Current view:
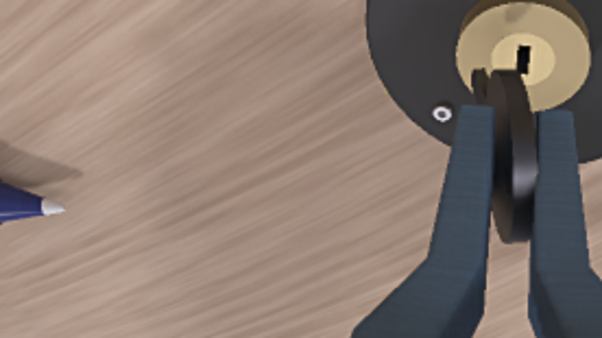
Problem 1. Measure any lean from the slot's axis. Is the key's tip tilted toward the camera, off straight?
No.
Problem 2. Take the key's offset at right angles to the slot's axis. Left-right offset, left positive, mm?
9 mm
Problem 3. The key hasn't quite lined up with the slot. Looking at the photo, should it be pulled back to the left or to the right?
It should be pulled back to the right.
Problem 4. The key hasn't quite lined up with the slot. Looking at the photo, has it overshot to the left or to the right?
It has overshot to the left.
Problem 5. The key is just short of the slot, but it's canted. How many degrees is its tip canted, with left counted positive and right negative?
+11.1°
